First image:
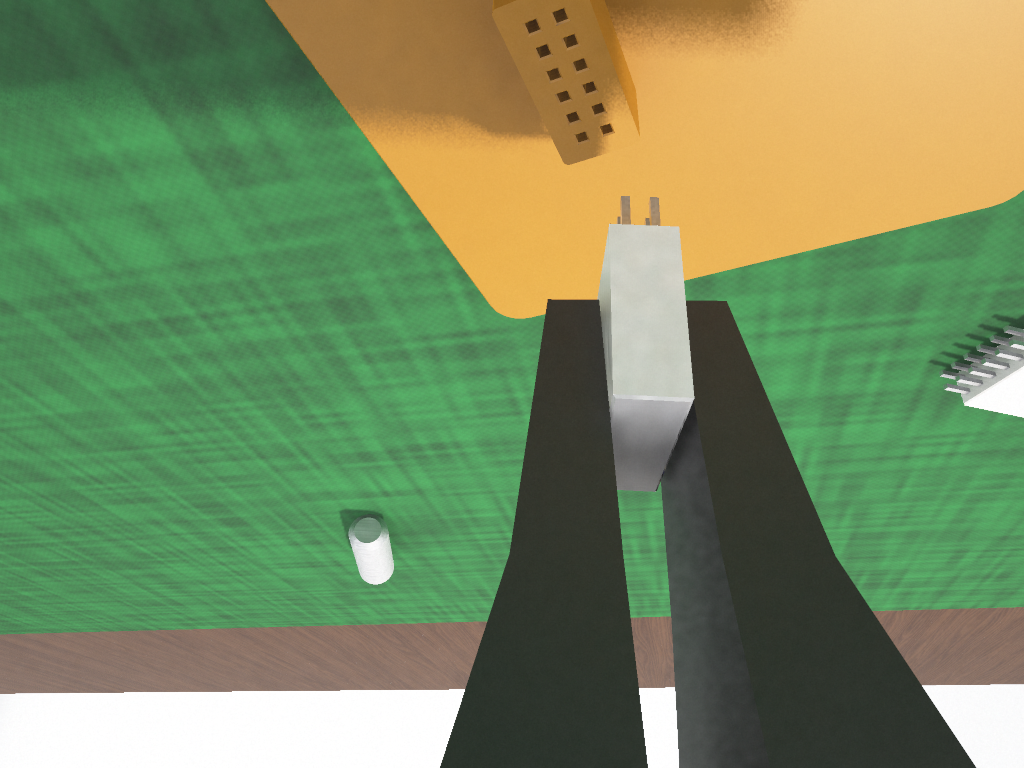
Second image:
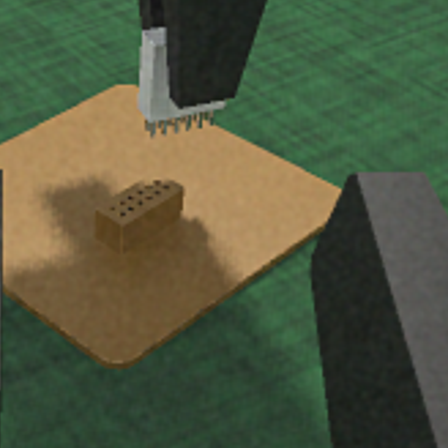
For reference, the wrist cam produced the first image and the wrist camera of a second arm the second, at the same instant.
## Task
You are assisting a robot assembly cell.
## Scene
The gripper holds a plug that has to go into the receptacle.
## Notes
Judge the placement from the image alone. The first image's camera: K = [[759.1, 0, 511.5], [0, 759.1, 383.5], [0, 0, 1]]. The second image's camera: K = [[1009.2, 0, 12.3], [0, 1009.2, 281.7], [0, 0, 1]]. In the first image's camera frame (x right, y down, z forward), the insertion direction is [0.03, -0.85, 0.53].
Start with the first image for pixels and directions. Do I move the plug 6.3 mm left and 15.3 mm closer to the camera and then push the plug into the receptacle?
Not yet. Twist the plug 24.1 degrees counterclockwise, as seen from its back end. Then make that move, and slide it straight in.
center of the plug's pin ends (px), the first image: [629, 248]
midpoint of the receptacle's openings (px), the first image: [571, 82]
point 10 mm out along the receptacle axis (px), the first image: [572, 135]
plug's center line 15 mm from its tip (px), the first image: [633, 341]
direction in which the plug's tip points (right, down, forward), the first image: [0.05, -0.84, 0.53]
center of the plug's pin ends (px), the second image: [179, 127]
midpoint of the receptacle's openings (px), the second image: [140, 197]
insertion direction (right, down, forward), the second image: [0.04, 0.75, 0.66]
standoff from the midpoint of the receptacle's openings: 14.7 mm
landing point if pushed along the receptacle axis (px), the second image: [175, 171]
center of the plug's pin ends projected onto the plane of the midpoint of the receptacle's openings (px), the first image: [623, 170]
